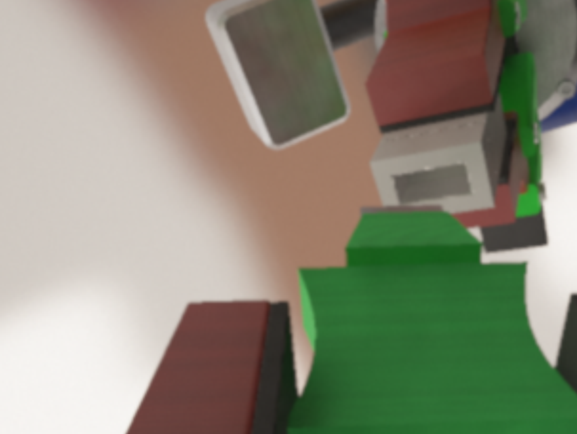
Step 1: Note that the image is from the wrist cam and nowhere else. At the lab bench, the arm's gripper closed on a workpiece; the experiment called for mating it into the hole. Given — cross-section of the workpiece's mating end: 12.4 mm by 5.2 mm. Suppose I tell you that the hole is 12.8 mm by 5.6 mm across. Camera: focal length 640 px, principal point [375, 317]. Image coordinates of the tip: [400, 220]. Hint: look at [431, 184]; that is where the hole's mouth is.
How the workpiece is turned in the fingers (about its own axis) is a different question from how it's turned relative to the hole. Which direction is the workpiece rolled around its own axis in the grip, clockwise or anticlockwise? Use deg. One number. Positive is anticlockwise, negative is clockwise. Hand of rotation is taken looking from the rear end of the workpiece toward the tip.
0

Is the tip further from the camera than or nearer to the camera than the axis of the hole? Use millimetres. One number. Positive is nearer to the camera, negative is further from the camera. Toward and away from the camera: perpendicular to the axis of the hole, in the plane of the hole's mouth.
0

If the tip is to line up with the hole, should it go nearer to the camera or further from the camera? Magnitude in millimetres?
0 mm

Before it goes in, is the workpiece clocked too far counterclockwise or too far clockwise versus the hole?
clockwise

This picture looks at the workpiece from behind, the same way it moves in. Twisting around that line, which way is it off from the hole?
Clockwise.

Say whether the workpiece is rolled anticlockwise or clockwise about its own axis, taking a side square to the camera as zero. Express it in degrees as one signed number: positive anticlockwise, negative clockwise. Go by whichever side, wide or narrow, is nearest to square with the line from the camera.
-9

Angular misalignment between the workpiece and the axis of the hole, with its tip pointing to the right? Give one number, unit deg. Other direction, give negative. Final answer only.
-14

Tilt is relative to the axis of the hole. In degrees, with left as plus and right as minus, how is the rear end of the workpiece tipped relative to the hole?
-14°

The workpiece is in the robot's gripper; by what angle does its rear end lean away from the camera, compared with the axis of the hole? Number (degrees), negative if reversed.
-7

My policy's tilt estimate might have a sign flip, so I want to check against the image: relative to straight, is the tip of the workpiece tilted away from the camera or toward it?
The tip is tilted away from the camera.

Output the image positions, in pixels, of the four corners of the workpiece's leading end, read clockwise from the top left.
[362, 206], [439, 204], [437, 233], [362, 235]

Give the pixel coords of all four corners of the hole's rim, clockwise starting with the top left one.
[391, 176], [465, 163], [472, 193], [400, 204]

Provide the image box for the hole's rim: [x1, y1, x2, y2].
[391, 163, 472, 204]

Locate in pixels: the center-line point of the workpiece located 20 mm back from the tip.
[412, 294]

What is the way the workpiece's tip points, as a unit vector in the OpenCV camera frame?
[-0.04, -0.60, 0.80]

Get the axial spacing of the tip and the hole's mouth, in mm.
14

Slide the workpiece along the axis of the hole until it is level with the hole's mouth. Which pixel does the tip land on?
[416, 177]

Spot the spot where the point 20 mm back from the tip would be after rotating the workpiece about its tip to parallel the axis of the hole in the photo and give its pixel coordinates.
[371, 298]
